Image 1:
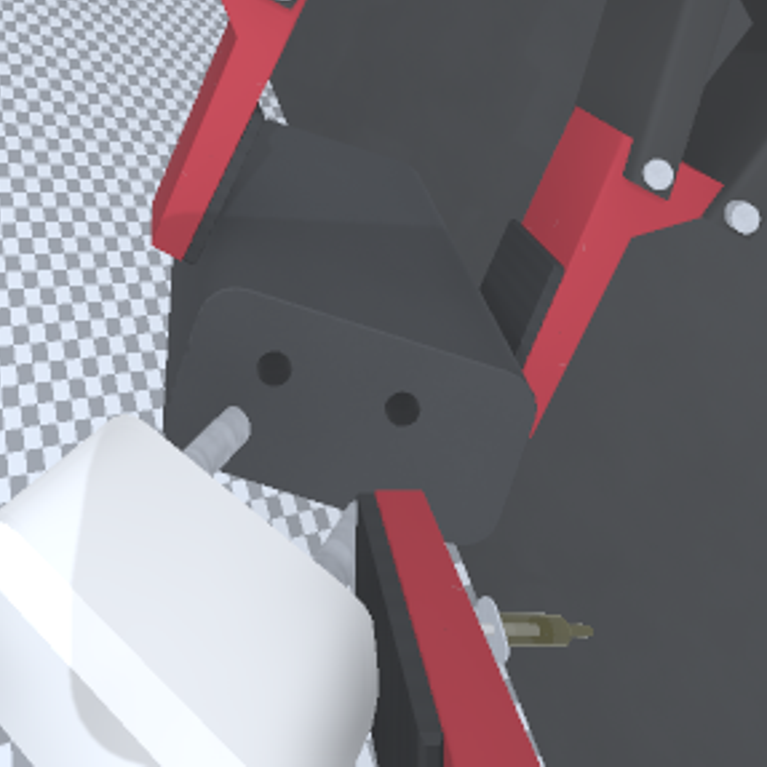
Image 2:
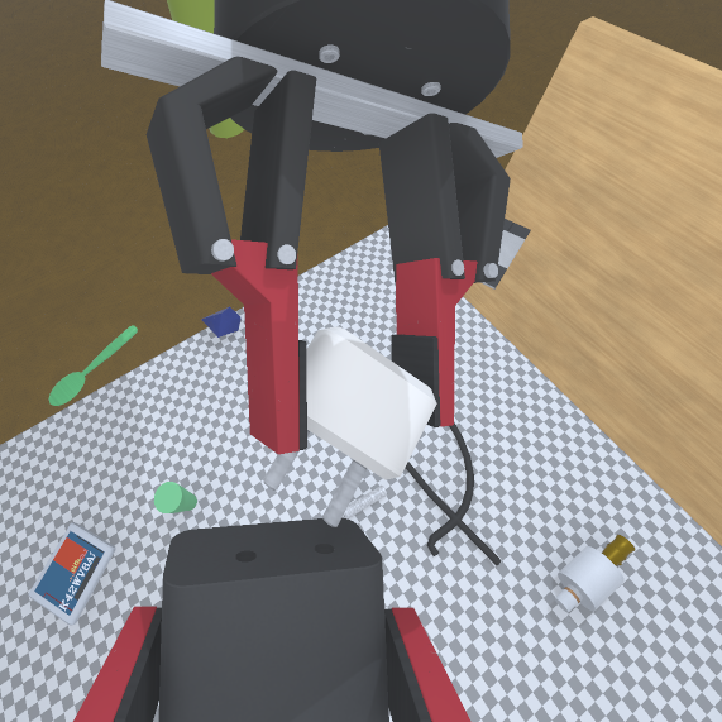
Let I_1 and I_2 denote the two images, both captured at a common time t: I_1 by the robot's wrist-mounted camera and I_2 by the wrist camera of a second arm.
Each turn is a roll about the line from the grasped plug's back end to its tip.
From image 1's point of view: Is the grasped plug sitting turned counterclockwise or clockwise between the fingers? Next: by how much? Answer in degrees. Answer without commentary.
clockwise, 17 deg
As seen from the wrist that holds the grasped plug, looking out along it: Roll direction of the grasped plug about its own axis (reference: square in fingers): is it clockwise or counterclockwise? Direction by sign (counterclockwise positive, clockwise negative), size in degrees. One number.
-17
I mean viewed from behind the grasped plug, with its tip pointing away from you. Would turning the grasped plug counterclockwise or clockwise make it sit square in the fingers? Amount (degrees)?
counterclockwise, 17 deg
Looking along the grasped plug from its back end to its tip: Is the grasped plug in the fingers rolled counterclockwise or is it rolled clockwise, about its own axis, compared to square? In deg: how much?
clockwise, 17 deg
